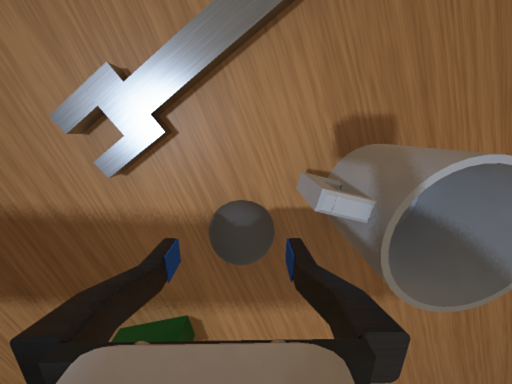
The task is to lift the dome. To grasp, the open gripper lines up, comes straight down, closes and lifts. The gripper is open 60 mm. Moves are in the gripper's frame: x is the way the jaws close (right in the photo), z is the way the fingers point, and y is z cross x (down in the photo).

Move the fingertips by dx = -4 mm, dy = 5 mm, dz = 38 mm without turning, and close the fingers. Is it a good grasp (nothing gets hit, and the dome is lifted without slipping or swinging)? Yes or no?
No

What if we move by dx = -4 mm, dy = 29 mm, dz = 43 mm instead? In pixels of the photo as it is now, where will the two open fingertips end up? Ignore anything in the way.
(196, 251) and (270, 251)

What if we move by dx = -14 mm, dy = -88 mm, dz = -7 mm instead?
(119, 69) and (265, 72)

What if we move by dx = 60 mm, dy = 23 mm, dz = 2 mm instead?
(283, 281) and (379, 280)

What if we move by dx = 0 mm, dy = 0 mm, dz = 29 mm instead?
(193, 227) and (279, 227)
